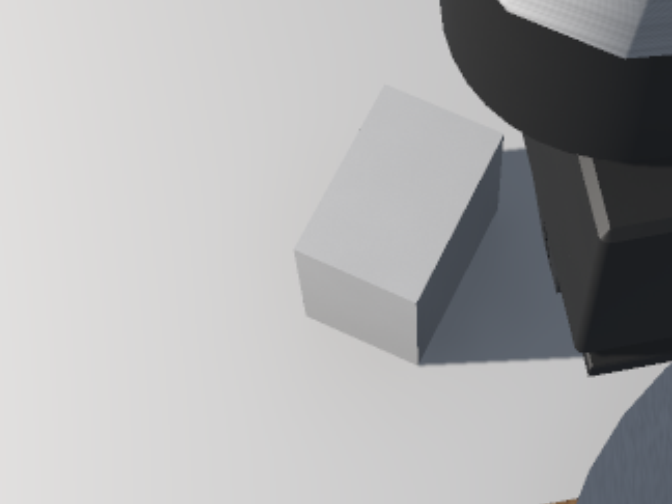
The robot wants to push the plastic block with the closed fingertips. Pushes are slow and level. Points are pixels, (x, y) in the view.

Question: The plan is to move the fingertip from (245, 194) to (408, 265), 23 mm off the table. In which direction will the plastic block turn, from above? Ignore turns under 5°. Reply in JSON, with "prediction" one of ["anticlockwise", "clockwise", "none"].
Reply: {"prediction": "anticlockwise"}
